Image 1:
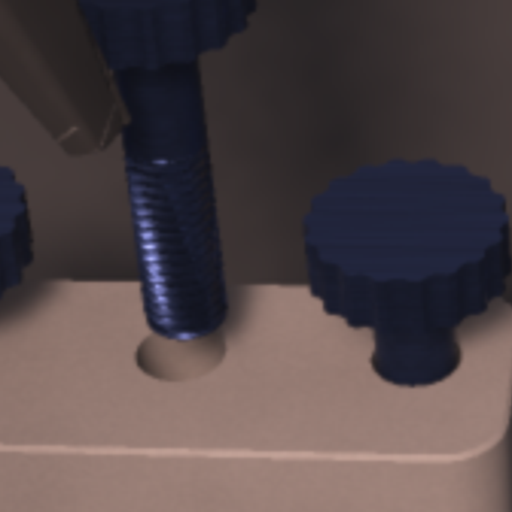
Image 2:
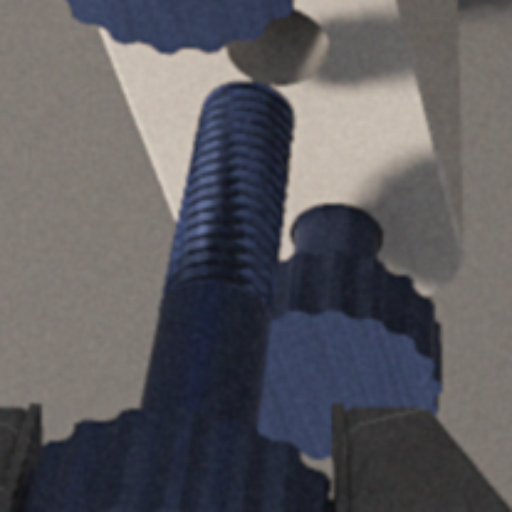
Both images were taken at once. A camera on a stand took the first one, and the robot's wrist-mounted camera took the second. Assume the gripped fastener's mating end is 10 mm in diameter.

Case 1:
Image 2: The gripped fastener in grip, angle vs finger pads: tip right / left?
Right

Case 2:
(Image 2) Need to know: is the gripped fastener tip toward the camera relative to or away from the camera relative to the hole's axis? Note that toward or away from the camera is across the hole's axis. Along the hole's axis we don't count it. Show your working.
Image 2: tip at (248, 114), hole at (276, 46)
Image 1: tip at (186, 316), hole at (180, 352)
Let g be the gap along the axis, d the offset away from image 2's camera, and s the offset to the right in image 2
s ≈ -1.8 mm
In image 2 it looks 7.2 mm out along the axis: 0.64 g + 0.77 d + 0.01 s = 7.2
In image 1 it looks 4.2 mm out along the axis: 0.78 g - 0.36 d + 0.51 s = 4.2
Solving: g = 7.9 mm, d = 2.8 mm
Answer: Away

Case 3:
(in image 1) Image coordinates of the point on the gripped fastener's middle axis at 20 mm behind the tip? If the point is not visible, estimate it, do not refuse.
(170, 181)

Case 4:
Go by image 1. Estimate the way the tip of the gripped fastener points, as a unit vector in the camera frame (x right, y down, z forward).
[0.01, 0.81, 0.58]

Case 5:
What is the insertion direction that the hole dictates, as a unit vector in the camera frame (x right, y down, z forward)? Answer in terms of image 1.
[0.01, 0.81, 0.58]

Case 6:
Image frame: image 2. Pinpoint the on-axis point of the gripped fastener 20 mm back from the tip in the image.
(223, 265)

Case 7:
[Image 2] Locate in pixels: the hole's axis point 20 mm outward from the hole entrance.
(256, 182)

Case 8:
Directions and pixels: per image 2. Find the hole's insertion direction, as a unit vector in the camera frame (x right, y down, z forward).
[0.08, -0.56, 0.83]

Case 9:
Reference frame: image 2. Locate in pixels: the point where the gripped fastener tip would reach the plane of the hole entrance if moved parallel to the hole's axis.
(256, 64)

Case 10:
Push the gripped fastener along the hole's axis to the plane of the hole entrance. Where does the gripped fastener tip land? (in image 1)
(193, 367)
